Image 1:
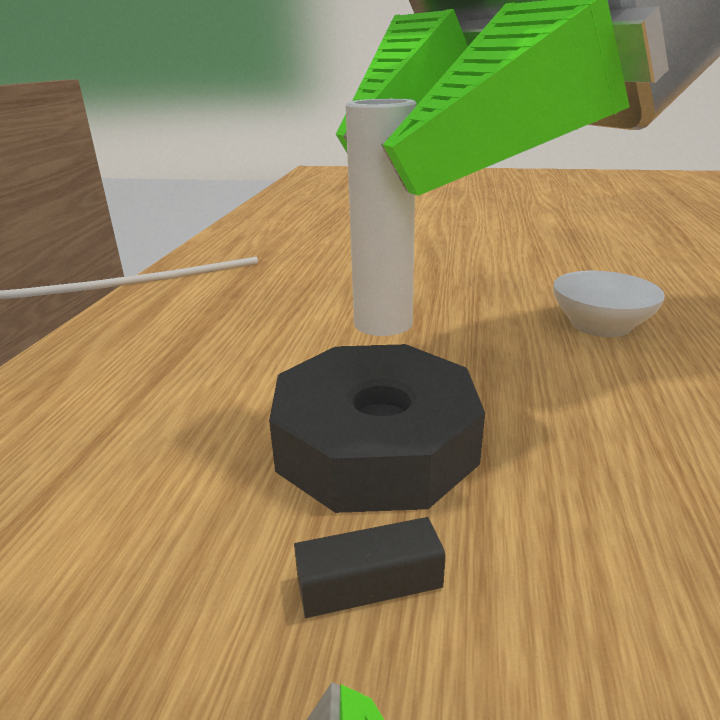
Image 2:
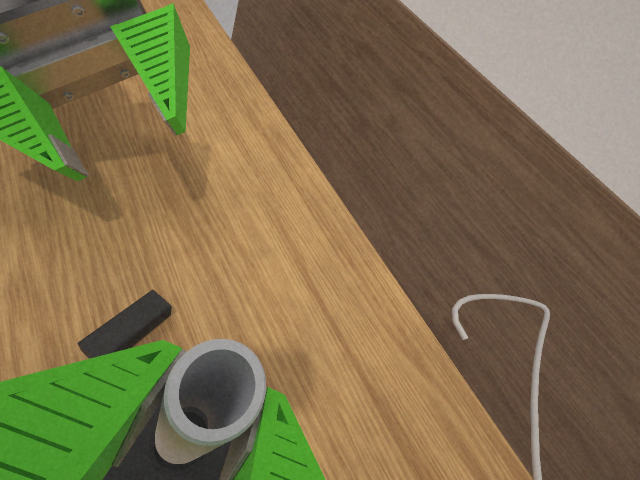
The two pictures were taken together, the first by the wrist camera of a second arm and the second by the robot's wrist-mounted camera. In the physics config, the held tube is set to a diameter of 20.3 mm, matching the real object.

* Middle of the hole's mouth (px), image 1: [381, 396]
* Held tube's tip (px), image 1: [383, 322]
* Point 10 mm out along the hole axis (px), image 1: [381, 373]
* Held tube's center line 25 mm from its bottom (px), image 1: [382, 252]
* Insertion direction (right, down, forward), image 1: [0.02, 0.88, 0.48]
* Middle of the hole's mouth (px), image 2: [182, 439]
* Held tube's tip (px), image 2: [186, 429]
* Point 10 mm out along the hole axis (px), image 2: [184, 437]
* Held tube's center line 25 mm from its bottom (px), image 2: [194, 419]
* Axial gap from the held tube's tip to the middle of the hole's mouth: 31 mm
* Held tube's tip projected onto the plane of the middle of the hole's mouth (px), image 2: [179, 438]
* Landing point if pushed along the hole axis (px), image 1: [383, 398]
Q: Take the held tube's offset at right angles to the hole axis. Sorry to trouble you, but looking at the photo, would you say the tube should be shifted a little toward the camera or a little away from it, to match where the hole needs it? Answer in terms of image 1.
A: away
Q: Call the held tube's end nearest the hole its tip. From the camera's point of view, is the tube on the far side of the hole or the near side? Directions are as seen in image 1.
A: The near side
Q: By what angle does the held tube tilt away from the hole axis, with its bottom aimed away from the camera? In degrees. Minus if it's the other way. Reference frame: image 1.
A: 0
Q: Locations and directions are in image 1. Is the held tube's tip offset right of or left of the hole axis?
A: Right
